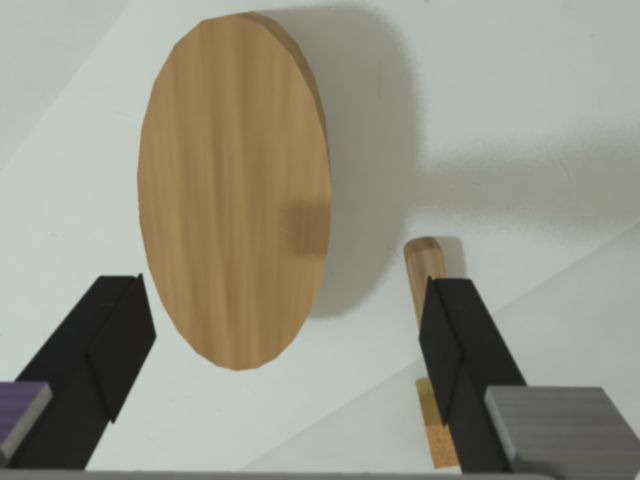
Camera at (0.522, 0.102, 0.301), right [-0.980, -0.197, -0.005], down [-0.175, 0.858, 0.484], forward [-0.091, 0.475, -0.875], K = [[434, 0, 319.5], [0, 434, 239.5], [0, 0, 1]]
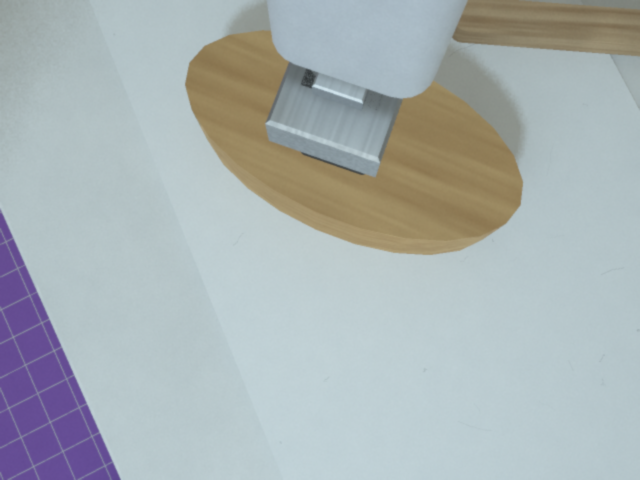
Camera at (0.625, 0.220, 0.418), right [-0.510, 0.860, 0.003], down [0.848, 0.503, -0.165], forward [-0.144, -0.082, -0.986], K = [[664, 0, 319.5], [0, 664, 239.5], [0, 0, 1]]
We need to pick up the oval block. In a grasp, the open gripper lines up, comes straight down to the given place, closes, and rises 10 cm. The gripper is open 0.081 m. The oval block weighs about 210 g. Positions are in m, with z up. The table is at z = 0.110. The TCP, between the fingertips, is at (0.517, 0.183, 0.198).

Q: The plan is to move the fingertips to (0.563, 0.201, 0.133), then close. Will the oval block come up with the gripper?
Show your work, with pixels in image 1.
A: Open fingertips: (94, 231) and (278, 233)
Their height above the table: 0.023 m
Way in: a finger hits the oval block at (274, 226).
Answer: No
